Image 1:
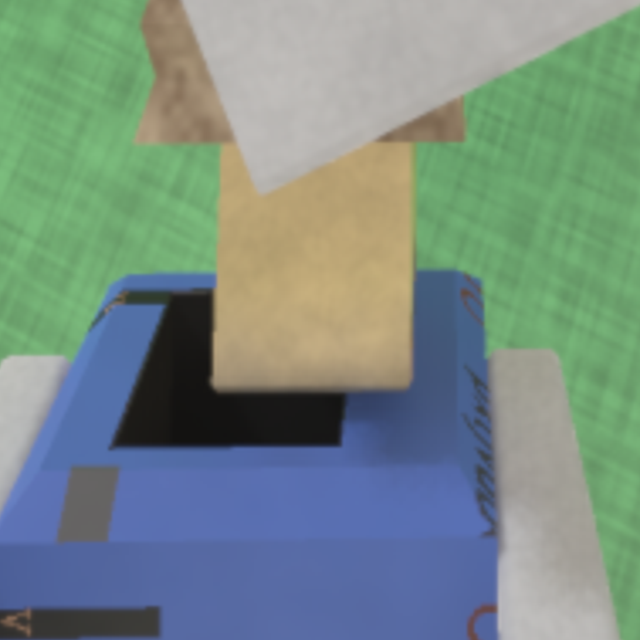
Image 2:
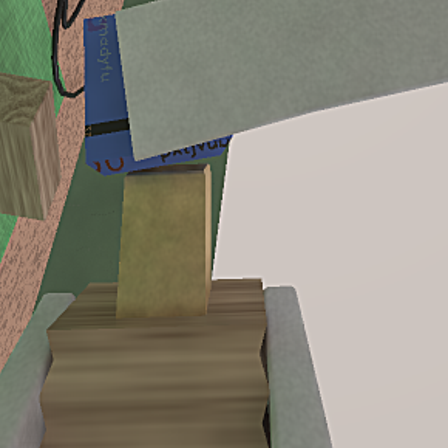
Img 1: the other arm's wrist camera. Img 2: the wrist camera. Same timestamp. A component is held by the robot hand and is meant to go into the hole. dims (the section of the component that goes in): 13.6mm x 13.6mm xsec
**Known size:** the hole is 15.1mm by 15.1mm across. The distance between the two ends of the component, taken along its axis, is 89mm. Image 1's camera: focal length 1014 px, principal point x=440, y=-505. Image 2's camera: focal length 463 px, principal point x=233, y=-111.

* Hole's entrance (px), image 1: x=247, y=359
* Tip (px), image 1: x=322, y=336
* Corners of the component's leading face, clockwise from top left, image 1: x=252, y=289, x=411, y=289, x=405, y=391, x=217, y=392
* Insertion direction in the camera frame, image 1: [0.02, 1.00, -0.09]
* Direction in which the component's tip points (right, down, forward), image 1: [0.00, 0.98, -0.22]
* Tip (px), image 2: x=170, y=167
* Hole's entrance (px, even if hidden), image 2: x=176, y=156
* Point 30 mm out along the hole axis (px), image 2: x=194, y=362
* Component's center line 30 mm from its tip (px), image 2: x=164, y=395
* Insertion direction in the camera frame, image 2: [-0.15, -0.89, 0.43]
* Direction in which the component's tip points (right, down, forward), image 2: [-0.03, -0.90, 0.44]
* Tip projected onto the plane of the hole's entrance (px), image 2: x=170, y=160
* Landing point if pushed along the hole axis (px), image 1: x=322, y=354
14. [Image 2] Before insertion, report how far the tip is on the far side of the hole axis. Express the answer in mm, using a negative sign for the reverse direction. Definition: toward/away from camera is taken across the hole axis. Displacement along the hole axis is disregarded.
-5
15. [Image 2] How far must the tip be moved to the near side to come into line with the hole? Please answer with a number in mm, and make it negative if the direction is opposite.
-5
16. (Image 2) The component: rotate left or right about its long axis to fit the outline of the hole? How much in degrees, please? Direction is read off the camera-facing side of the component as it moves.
0.0 deg
